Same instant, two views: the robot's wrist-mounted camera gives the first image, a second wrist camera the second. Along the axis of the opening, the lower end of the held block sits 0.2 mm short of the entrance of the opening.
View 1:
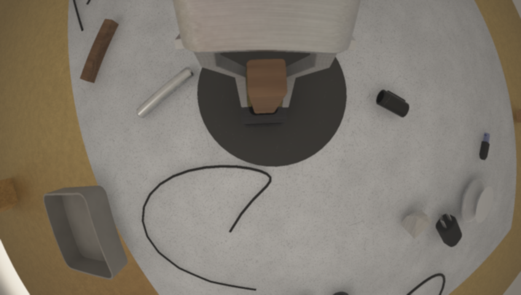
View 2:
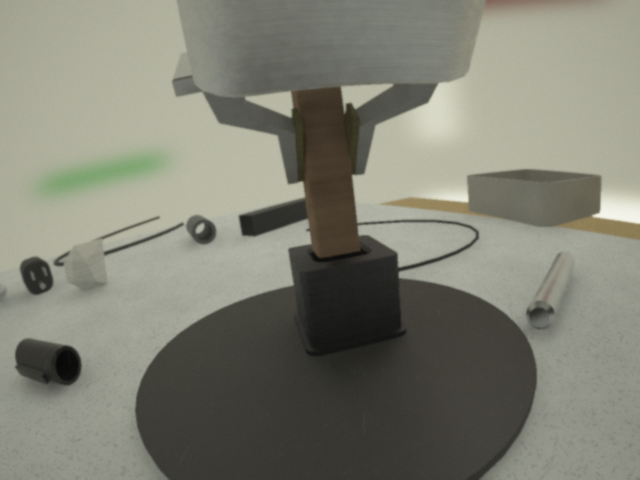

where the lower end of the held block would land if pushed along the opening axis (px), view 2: [335, 250]
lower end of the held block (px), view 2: [335, 249]
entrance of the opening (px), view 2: [338, 250]
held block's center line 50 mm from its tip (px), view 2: [319, 123]
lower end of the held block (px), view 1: [264, 102]
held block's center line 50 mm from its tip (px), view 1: [265, 91]
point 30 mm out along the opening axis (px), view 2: [329, 174]
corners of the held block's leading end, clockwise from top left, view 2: [311, 248], [349, 241], [361, 251], [319, 258]

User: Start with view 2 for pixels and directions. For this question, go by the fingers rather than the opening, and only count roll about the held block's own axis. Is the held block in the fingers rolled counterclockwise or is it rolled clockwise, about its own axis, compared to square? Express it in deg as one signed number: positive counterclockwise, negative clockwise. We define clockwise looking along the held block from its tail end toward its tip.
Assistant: +3

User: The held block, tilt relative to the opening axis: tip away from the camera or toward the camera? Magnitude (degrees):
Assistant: 0 deg
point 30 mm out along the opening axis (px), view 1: [263, 94]
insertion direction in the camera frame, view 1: [0.00, -0.08, 1.00]
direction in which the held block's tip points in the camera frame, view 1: [0.00, -0.08, 1.00]
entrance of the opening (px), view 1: [263, 100]
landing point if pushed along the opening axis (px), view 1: [264, 102]

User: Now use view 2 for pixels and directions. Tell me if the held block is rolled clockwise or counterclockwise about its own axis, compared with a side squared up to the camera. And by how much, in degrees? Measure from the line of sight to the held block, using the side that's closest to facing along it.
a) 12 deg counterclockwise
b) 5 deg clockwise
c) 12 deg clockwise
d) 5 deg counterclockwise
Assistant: a
